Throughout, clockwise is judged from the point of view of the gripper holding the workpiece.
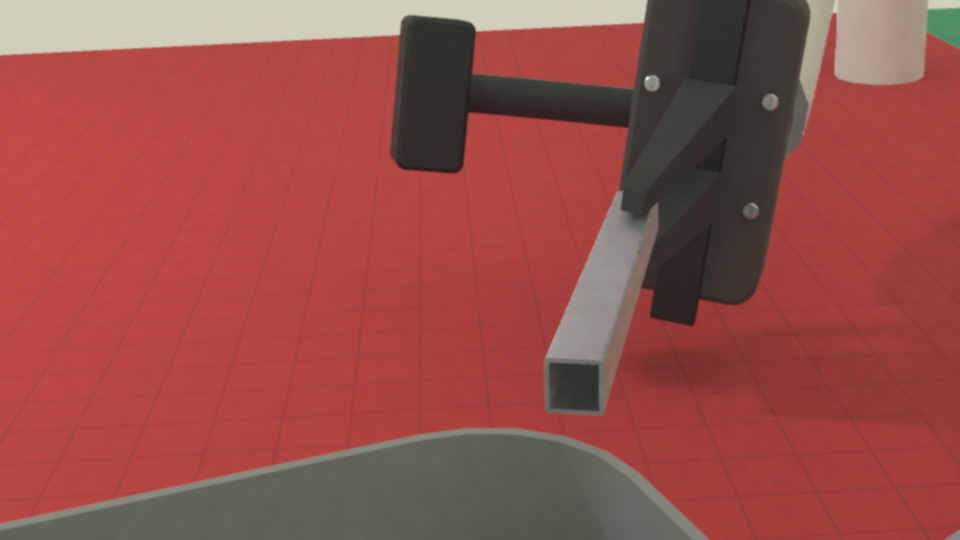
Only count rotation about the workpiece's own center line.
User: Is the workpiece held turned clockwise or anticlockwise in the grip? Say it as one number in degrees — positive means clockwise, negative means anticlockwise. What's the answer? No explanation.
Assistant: 8
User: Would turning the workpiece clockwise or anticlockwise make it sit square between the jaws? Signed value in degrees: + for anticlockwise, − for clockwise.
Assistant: 8
